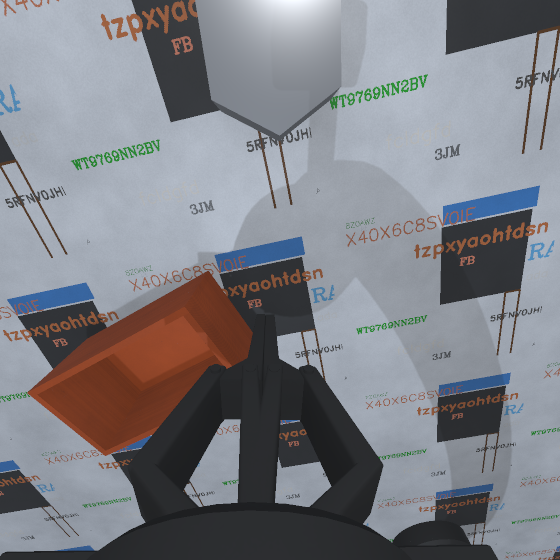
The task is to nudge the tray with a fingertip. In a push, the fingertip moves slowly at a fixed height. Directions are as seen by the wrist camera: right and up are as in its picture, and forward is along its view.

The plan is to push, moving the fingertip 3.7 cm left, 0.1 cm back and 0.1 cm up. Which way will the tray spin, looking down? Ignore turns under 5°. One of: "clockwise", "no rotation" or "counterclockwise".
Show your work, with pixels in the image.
The push goes from (265, 330) to (206, 329).
In the image, it goes mostly left.
The center of mass is at (161, 356). Projected to the push's height, it's at (155, 365).
The push's line passes above the center of mass.
Pushing left, above the center of mass, turns it counterclockwise.
Answer: counterclockwise

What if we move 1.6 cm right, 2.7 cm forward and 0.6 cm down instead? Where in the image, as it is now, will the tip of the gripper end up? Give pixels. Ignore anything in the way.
(288, 331)

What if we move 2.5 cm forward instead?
(267, 324)

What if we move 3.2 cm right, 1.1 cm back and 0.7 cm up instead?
(317, 322)

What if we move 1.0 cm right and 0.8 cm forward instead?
(280, 328)

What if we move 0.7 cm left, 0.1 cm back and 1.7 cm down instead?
(255, 357)
